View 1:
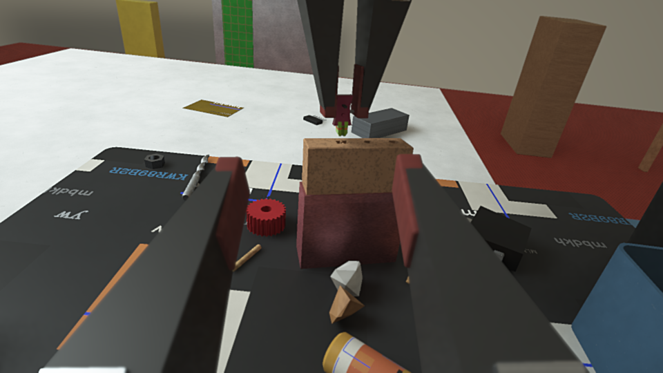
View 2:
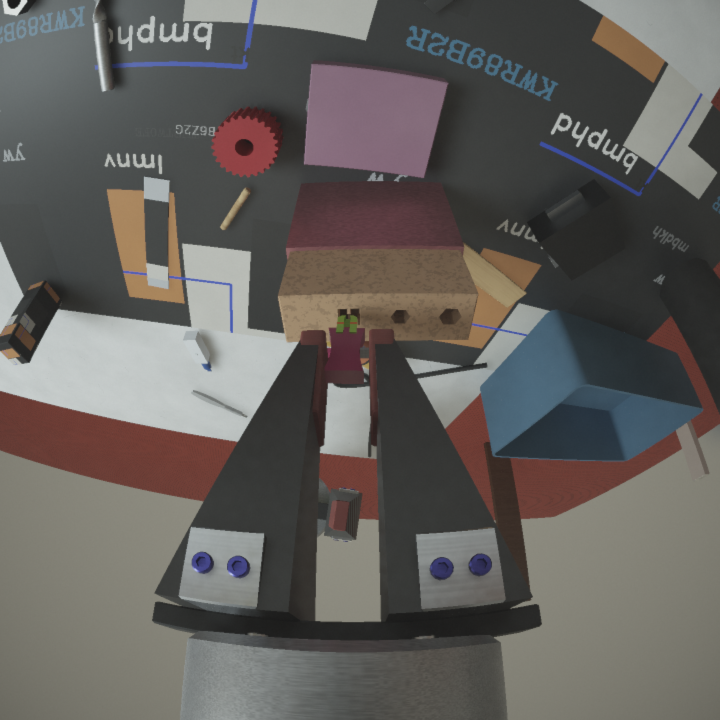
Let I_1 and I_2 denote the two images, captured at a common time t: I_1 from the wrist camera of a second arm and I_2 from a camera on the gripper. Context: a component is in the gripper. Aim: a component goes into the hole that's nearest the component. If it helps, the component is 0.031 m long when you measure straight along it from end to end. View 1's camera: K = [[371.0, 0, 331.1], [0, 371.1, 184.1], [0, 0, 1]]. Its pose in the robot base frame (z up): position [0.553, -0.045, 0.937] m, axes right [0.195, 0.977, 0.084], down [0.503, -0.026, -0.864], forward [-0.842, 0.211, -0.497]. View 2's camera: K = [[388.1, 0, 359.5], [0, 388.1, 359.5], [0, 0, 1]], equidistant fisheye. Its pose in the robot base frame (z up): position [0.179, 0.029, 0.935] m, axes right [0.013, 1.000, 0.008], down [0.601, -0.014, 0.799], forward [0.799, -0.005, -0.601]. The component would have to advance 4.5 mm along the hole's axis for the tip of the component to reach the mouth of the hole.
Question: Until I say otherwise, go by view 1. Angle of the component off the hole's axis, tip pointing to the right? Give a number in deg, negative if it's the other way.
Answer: 2
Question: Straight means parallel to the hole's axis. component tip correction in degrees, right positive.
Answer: -2
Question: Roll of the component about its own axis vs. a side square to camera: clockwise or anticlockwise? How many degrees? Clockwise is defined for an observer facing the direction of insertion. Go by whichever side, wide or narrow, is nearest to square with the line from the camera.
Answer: Can't tell exactly from this view: probably between 25 deg clockwise and 22 deg anticlockwise. I'd look again from closer, or from another side.
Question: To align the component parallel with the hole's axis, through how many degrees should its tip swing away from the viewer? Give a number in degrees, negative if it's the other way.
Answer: 0
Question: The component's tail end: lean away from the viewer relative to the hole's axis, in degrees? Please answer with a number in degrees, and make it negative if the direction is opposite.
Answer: 0
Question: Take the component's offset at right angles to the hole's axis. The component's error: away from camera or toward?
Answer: Away from the camera.
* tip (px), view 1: (341, 135)
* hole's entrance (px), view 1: (342, 142)
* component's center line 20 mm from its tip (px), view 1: (342, 109)
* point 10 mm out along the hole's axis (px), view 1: (343, 129)
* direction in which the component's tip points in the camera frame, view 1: [-0.02, 0.92, 0.39]
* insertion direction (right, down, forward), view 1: [-0.06, 0.92, 0.38]
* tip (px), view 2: (348, 320)
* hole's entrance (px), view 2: (349, 317)
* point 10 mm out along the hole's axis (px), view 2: (348, 333)
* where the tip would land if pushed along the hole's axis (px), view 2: (348, 313)
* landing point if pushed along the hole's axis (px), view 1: (341, 141)
